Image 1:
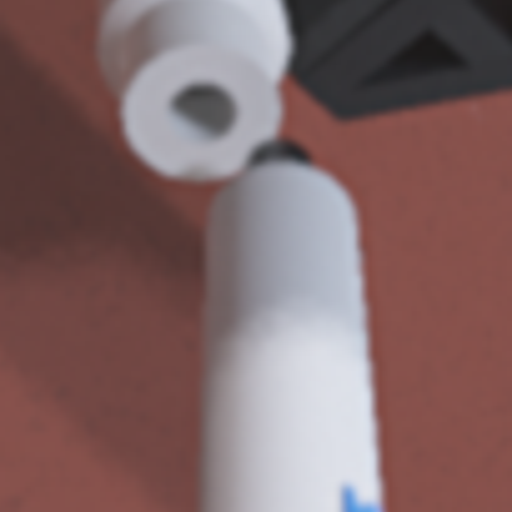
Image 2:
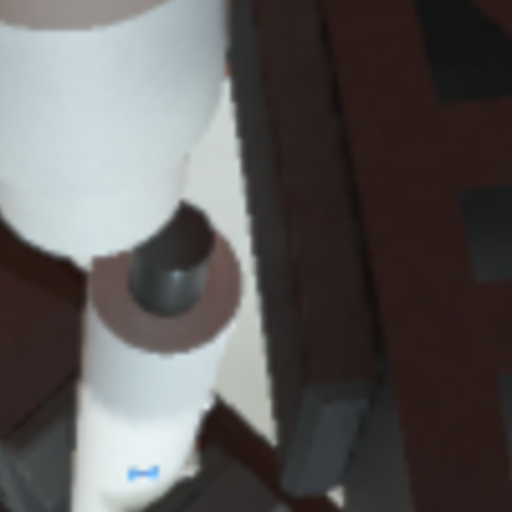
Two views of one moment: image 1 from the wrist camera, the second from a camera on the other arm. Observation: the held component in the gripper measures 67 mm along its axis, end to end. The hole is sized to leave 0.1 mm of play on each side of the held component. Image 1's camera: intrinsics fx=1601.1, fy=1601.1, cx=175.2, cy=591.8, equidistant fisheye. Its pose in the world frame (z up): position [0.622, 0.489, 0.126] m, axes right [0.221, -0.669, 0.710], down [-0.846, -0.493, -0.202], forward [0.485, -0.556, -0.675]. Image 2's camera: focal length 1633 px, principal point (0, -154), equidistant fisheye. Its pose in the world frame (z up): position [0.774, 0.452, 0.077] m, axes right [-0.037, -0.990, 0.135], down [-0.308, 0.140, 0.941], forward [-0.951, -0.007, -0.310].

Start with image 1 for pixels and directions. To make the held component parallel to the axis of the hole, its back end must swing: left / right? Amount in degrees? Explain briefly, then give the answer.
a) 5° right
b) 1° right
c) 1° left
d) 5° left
Leading end at (279, 166)
30 mm back along its center line: (288, 499)
If it were straight, that would be at (343, 496)
The difference has a component of 55.3 px left
At about 21.51 px/mm, that's 55.3 / 21.51 = 2.6 mm
Its back end leans asin(2.6 / 30) = 5° that way, so its leading end points right
Answer: a

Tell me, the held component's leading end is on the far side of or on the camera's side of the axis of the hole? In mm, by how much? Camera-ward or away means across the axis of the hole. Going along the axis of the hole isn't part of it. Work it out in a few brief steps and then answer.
Image 1: leading end at (279, 166), hole at (202, 113)
Image 2: leading end at (175, 235), hole at (88, 166)
Let g be the gap along the axis, d the offset away from image 1's camera, and s the offset to the right in image 1
s ≈ 4.1 mm
In image 1 it looks 3.8 mm out along the axis: 0.48 g + 0.87 d - 0.04 s = 3.8
In image 2 it looks 3.9 mm out along the axis: 0.47 g - 0.53 d + 0.71 s = 3.9
Solving: g = 4.5 mm, d = 2.1 mm
Answer: far side, 2.1 mm
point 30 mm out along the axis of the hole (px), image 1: (242, 416)
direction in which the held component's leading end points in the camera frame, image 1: [0.04, -0.72, 0.69]
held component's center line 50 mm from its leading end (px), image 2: (127, 468)
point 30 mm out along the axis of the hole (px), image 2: (104, 377)
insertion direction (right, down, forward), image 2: [-0.08, -0.63, -0.77]
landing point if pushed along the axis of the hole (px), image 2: (175, 196)
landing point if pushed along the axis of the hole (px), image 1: (271, 131)

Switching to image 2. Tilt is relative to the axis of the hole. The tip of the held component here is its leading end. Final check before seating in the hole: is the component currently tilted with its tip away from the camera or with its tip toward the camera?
It is tilted with its tip 3° toward the camera.

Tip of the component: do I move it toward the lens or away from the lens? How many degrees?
Away from the lens, 3°

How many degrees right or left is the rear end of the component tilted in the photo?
4° left.

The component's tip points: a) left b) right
b
